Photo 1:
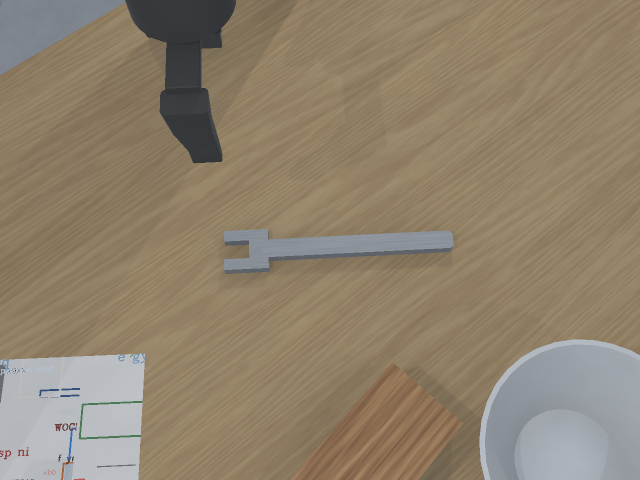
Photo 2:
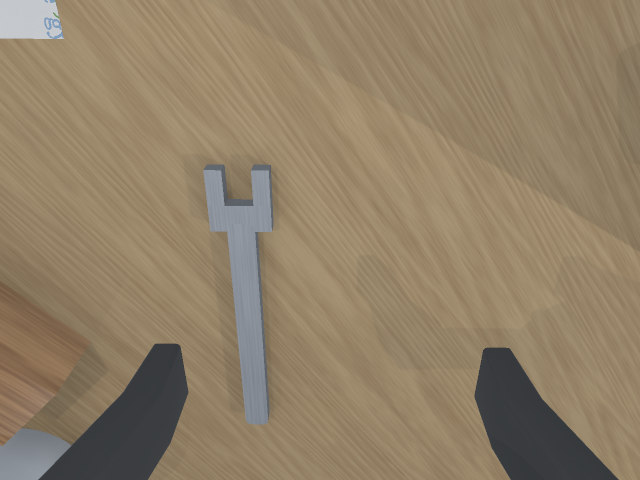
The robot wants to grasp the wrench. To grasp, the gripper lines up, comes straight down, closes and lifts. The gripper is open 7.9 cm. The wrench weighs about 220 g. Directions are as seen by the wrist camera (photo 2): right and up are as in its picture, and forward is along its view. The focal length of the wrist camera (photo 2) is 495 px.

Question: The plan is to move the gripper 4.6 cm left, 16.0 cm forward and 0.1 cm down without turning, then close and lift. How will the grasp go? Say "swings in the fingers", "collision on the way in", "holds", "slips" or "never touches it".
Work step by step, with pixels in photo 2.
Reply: Open fingertips: [181, 300] and [314, 302]
Their height above the table: 0.6 cm
Way in: clear.
The fingers overlap it by 0.3 cm from their tips.
Width at the pads: 1.4 cm
Once gripped, the pads press on it head-on.
Weight: about 220 g
Center of mass: [248, 299], 0.0 cm horizontally from the middle of where it's gripped
The pads can hold that.
Answer: holds

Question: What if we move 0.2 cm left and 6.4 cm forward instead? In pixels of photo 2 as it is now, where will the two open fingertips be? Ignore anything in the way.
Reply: [222, 328] and [420, 330]

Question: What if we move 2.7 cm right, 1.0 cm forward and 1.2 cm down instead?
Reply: [286, 401] and [560, 405]

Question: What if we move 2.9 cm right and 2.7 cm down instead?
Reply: [292, 469] and [588, 474]
